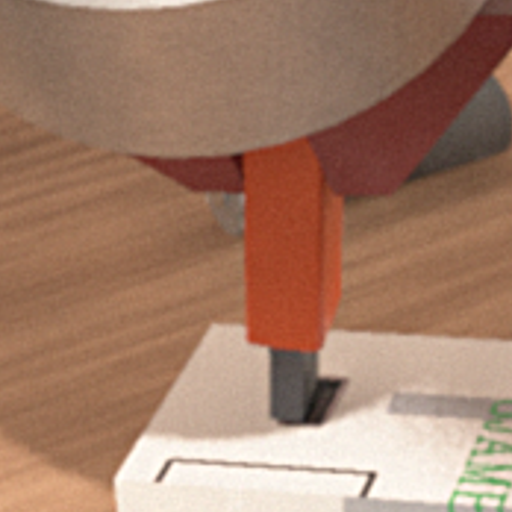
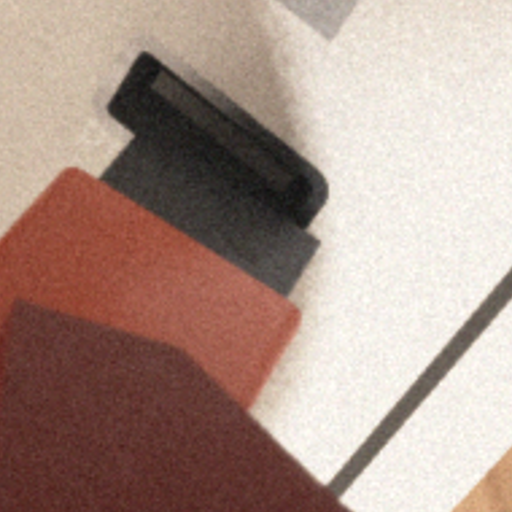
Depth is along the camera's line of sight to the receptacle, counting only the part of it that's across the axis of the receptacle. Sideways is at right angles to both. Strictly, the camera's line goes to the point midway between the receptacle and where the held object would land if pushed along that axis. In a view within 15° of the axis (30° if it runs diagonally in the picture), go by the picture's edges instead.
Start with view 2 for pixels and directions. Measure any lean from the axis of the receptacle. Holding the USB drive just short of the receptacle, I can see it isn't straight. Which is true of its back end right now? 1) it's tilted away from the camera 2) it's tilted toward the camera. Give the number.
2

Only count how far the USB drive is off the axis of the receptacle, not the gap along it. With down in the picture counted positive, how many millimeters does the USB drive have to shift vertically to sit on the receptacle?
-3 mm

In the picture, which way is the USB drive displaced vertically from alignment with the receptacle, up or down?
Down

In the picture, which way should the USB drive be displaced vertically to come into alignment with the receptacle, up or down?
Up

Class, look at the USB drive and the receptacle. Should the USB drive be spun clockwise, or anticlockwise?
clockwise
